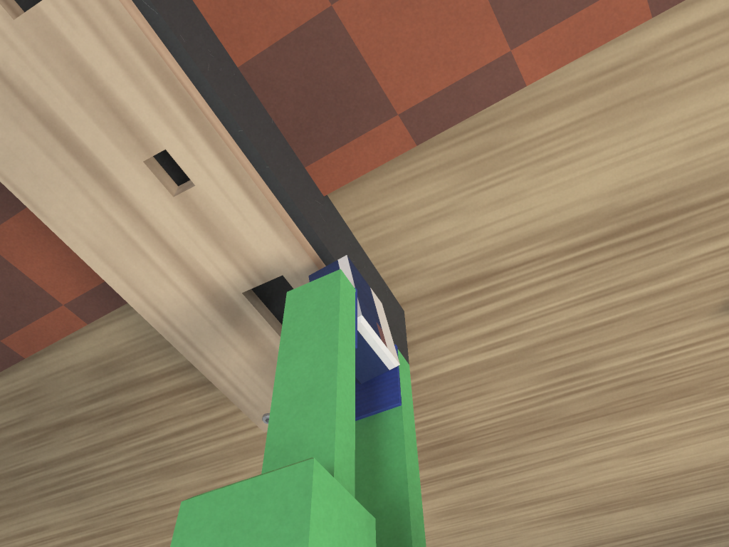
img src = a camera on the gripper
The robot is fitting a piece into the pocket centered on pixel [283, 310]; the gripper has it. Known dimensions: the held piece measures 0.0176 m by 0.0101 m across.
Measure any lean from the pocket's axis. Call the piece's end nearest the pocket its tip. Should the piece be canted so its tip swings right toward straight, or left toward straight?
Right
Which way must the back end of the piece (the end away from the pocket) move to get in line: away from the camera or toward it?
Away from the camera
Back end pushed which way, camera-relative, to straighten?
Away from the camera.
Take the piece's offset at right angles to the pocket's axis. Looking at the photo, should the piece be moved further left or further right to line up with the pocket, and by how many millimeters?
Further left, 15 mm
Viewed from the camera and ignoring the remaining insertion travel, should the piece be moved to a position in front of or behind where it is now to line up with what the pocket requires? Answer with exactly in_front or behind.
behind
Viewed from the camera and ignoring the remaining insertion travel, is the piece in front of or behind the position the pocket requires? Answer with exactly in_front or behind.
in_front
